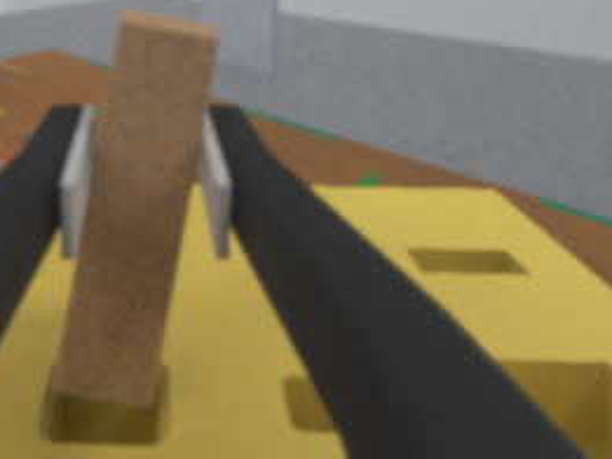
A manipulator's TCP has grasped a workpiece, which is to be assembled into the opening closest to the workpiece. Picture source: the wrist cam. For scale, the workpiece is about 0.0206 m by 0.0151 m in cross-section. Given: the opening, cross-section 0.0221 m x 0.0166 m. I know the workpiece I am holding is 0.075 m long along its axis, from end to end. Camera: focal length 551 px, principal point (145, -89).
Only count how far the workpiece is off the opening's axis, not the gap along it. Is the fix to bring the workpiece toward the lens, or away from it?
Toward the lens, 3 mm.
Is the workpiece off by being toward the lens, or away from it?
Away from the lens, 3 mm.
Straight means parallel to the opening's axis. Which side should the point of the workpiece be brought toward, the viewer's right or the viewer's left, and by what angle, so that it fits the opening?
The viewer's right, 11°
